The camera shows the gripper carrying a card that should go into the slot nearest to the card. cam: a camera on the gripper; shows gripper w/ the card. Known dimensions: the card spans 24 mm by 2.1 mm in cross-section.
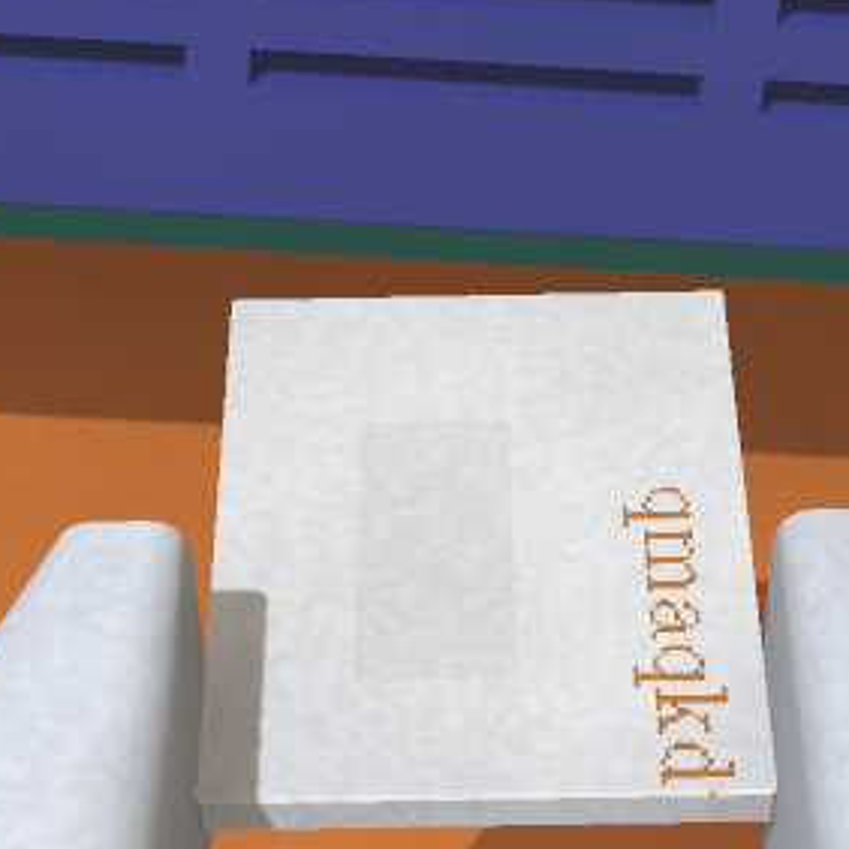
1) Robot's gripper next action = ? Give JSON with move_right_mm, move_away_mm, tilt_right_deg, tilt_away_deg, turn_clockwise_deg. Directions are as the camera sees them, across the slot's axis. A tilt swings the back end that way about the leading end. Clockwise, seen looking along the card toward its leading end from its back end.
{"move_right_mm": 0.1, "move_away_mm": 0.1, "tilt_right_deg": 0, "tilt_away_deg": 0, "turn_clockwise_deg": 6}
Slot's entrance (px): (475, 81)
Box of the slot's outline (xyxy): [248, 48, 703, 113]
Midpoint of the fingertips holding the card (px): (483, 645)
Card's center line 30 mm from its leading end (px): (485, 775)
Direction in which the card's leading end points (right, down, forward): [0.00, -0.72, 0.69]
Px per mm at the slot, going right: 18.6
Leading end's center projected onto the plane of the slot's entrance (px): (473, 79)
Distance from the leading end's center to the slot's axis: 0.1 mm
